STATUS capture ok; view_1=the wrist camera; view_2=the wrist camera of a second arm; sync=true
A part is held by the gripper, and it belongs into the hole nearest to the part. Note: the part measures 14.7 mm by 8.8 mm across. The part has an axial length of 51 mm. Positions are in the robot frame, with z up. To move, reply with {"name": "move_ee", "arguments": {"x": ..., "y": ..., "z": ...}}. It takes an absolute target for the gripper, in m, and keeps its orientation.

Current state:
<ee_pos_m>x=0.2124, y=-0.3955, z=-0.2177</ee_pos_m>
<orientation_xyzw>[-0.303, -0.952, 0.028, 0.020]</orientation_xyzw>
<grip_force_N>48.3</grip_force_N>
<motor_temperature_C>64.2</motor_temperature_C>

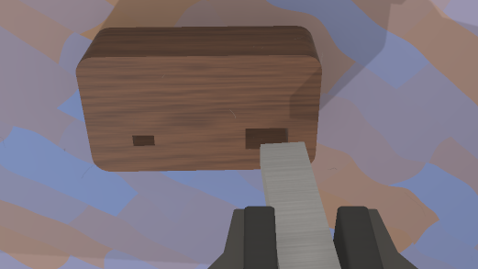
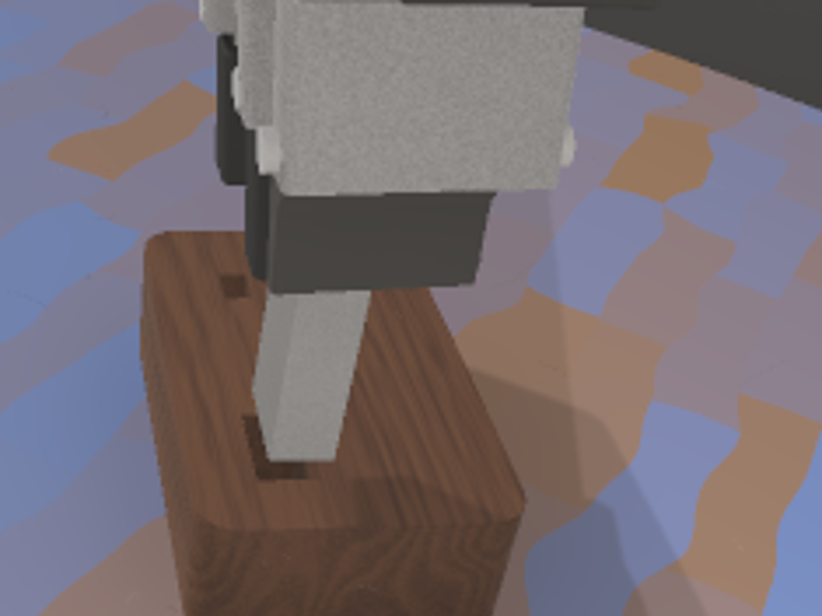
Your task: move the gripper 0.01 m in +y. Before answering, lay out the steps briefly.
Now at x=0.2124, y=-0.3955, z=-0.2177
Move by x=0.0000, y=0.0100, z=0.0000
x: 0.2124 + 0.0000 = 0.2124
y: -0.3955 + 0.0100 = -0.3855
z: -0.2177 + 0.0000 = -0.2177
Answer: {"name": "move_ee", "arguments": {"x": 0.2124, "y": -0.3855, "z": -0.2177}}
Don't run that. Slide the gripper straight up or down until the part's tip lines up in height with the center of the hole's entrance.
{"name": "move_ee", "arguments": {"x": 0.2124, "y": -0.3955, "z": -0.2253}}
